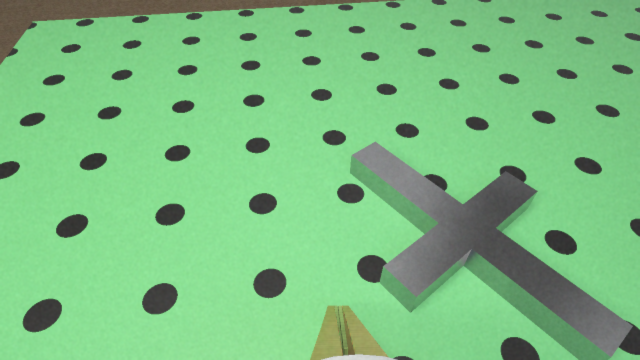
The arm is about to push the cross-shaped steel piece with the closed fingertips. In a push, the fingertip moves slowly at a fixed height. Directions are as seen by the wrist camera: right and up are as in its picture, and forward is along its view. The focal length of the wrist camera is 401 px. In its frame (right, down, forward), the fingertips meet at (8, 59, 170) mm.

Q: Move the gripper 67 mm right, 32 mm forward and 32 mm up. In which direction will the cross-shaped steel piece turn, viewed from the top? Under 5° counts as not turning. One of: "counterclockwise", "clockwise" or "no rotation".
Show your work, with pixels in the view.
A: The push goes from (337, 318) to (468, 232).
In the view, it goes mostly right.
The center of mass is at (463, 234).
The push's line passes through the center of mass.
Pushing right, through the center of mass, slides it with almost no turn.
Answer: no rotation

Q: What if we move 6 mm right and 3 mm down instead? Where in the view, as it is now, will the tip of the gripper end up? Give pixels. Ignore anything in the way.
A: (352, 326)

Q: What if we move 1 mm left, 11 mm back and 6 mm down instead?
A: (336, 344)
